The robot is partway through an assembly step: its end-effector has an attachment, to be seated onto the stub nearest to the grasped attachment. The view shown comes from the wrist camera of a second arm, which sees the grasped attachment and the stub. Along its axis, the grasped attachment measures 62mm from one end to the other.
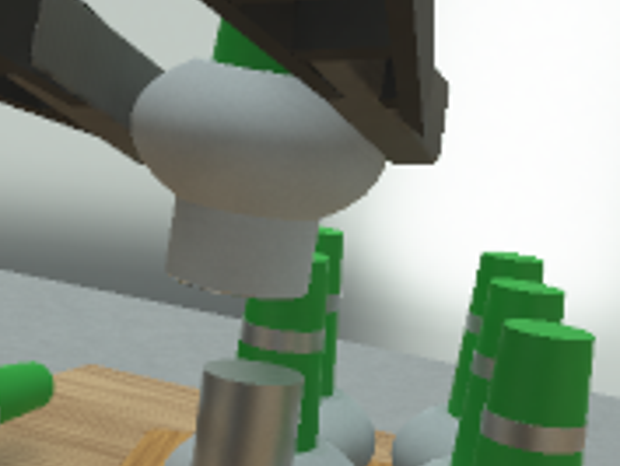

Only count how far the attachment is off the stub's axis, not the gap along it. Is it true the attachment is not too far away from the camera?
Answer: No

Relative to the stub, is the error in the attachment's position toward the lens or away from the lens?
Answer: Away from the lens

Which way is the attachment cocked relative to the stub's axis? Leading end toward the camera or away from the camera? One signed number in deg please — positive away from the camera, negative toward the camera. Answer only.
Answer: +1.9

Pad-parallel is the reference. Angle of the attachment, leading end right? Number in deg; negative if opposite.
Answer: -11.3

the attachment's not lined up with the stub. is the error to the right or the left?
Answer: to the left

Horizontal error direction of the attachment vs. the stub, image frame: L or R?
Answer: L

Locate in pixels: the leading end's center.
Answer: (236, 281)

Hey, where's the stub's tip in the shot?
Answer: (253, 372)

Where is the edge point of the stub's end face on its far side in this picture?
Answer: (254, 360)

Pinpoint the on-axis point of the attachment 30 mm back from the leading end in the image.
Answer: (270, 70)

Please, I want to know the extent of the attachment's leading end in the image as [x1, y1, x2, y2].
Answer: [164, 264, 307, 300]

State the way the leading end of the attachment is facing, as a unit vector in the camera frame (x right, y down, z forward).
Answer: [-0.17, 0.97, 0.20]

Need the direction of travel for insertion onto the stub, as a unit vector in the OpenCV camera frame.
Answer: [-0.12, 0.98, 0.16]

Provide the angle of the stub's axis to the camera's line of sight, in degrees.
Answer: 76.9°

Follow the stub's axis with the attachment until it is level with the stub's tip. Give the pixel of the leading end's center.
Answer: (226, 358)

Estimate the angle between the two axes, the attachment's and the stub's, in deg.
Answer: 3.1°

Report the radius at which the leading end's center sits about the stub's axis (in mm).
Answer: 7.4 mm
